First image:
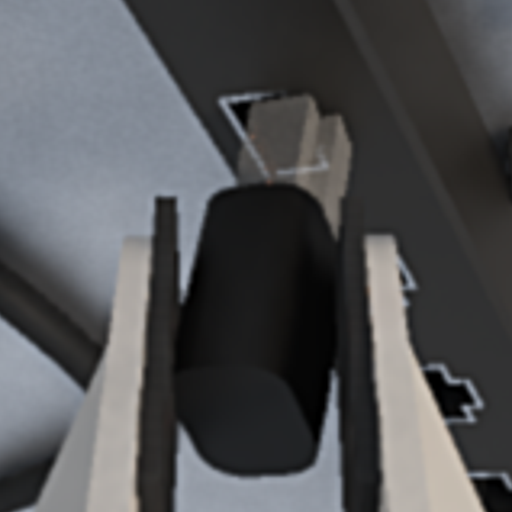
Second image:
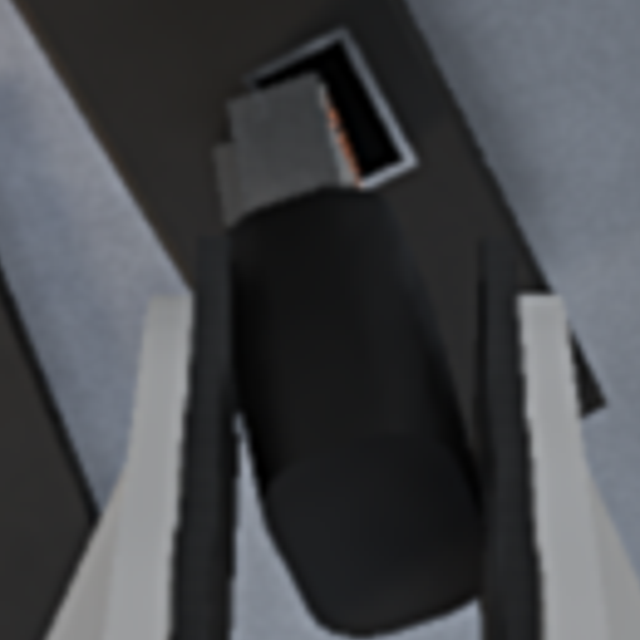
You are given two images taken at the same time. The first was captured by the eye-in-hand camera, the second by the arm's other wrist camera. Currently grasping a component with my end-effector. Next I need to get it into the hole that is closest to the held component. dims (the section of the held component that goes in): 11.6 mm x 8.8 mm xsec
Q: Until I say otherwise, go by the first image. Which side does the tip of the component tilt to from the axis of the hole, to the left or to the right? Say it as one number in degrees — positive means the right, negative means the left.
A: -3

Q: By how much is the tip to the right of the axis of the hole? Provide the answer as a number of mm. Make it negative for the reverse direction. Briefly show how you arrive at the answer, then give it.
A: Tip at [297, 136], hole at [275, 134]
Gap along the axis ≈ 0.8 mm
Pushed straight in, it lands at [298, 130]
Its miss has a component of 21.9 px to the right
Scale that way ≈ 9.16 px/mm
Offset = 21.9 / 9.16 = 2.4 mm
Final answer: 2.4

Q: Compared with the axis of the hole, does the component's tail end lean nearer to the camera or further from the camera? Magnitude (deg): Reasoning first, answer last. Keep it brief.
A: Tip at [297, 136]
30 mm back along its center line: [255, 354]
If it were straight, that would be at [236, 370]
The difference has a component of 18.1 px nearer to the camera
At about 5.49 px/mm, that's 18.1 / 5.49 = 3.3 mm
Its tail end leans asin(3.3 / 30) = 6° that way, so its tip points further from the camera
Final answer: 6 degrees nearer

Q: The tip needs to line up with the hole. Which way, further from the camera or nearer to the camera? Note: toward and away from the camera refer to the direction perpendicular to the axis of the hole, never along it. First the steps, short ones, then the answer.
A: The first image: tip at [297, 136], hole at [275, 134]
The second image: tip at [297, 146], hole at [330, 121]
Let g be the gap along the axis, d the offset away from the first image's camera, and s the offset to the right in the first image
s ≈ 2.4 mm
In the first image it looks -0.4 mm out along the axis: 0.78 g + 0.63 d - 0.01 s = -0.4
In the second image it looks 0.7 mm out along the axis: 0.55 g - 0.75 d - 0.38 s = 0.7
Solving: g = 0.8 mm, d = -1.6 mm
Final answer: further

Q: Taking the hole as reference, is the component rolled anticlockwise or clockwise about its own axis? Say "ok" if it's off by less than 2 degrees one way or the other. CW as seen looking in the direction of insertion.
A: clockwise

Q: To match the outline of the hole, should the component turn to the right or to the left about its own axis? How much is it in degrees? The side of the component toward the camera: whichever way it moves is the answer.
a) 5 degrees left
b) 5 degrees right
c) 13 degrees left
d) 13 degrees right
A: a
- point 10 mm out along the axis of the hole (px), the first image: [255, 205]
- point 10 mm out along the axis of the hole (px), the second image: [360, 196]
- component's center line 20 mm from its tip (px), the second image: [337, 334]
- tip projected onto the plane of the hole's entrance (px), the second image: [295, 140]

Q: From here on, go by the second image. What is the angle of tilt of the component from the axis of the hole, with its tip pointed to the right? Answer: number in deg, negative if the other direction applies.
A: 5

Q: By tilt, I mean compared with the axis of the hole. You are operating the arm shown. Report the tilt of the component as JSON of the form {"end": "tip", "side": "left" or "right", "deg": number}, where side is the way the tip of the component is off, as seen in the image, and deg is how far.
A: {"end": "tip", "side": "right", "deg": 5}
